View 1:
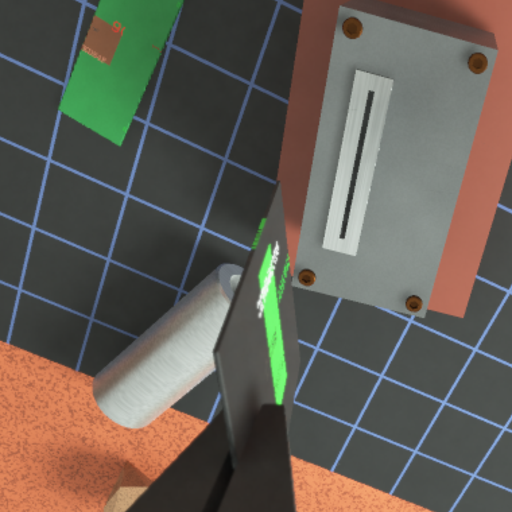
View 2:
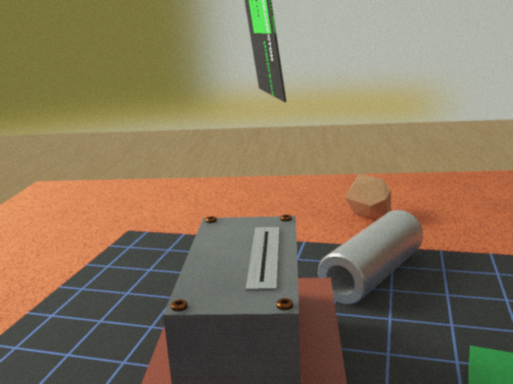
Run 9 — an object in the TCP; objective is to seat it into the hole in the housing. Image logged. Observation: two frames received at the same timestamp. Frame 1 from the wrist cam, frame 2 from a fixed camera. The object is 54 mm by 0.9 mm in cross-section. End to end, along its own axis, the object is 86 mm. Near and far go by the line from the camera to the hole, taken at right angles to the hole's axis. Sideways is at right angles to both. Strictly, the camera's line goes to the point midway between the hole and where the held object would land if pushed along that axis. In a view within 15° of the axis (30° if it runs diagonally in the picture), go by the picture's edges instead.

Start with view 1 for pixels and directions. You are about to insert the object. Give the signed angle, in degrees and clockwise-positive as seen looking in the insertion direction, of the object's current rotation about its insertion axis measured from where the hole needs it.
-14°
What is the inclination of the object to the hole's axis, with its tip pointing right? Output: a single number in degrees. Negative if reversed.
-6
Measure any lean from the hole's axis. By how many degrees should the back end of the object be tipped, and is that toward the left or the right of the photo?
6°, toward the left.
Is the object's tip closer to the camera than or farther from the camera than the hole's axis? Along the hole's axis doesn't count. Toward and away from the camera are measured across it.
farther
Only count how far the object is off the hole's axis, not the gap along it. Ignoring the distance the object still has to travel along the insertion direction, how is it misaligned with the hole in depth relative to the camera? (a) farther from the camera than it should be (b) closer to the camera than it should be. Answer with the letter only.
a
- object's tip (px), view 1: [289, 276]
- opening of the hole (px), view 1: [355, 168]
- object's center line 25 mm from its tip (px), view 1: [279, 319]
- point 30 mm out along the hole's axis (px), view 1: [342, 194]
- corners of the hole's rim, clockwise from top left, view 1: [368, 91], [374, 92], [344, 238], [339, 237]
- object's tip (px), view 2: [271, 94]
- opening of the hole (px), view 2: [264, 253]
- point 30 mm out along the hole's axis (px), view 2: [261, 195]
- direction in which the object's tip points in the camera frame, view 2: [0.16, 0.93, 0.32]
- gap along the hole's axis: 74.1 mm
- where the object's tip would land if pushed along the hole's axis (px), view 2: [277, 243]
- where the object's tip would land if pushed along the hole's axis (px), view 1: [334, 194]
